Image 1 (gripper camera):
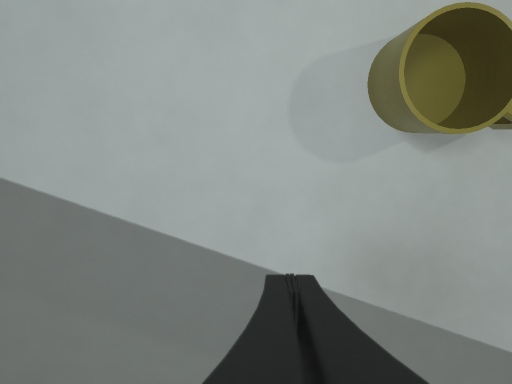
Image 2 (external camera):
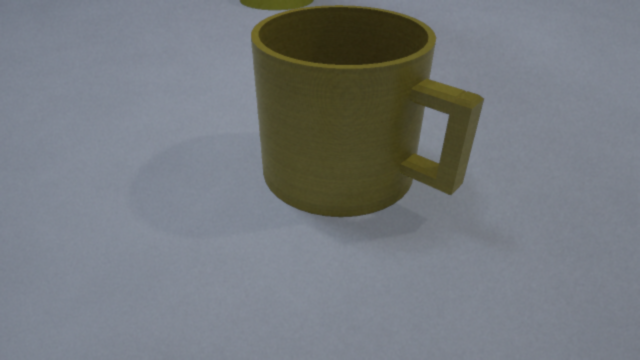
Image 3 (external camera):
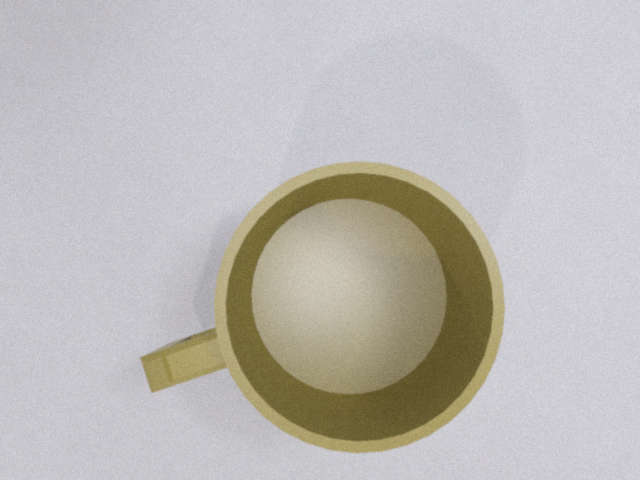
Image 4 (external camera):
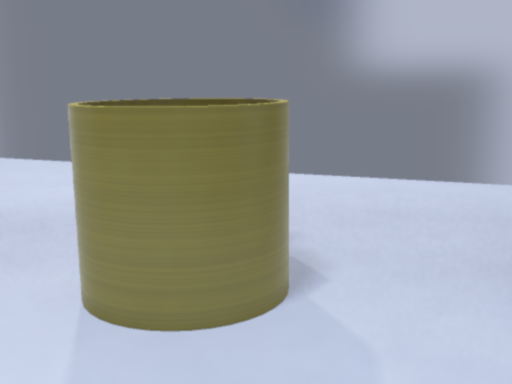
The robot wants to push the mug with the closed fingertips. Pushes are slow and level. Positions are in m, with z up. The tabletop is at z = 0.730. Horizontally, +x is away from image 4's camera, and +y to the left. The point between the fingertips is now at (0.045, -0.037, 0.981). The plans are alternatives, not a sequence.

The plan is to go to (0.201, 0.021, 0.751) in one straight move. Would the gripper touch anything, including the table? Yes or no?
Yes

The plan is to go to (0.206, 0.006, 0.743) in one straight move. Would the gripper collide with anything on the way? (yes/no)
yes

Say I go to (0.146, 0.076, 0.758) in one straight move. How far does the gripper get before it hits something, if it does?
About 0.225 m
